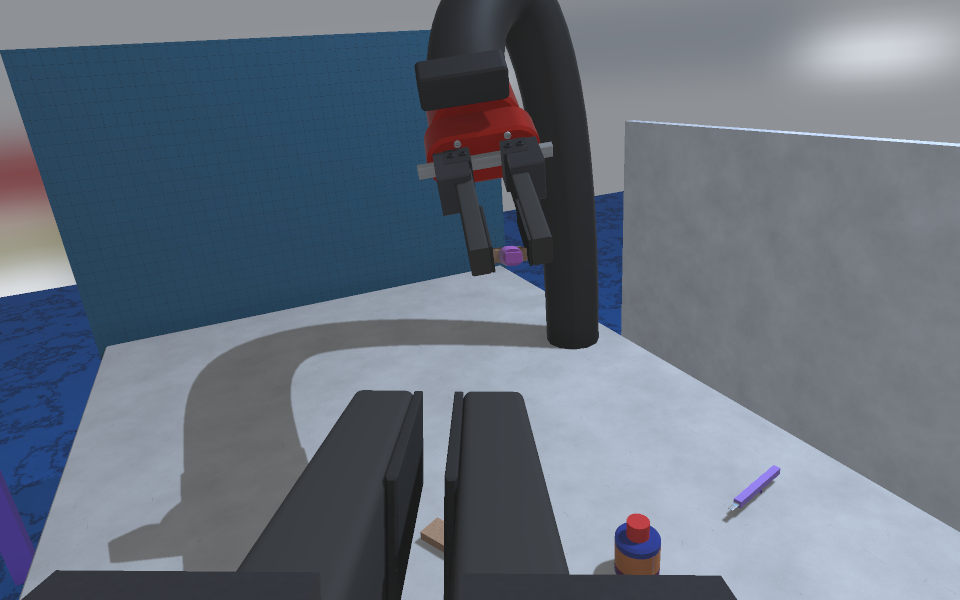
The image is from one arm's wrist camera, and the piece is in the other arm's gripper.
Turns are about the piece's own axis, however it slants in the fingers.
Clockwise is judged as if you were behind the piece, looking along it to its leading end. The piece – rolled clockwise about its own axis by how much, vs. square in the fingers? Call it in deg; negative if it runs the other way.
-6
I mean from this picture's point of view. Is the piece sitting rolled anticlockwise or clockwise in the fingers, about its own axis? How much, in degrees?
clockwise, 6 deg
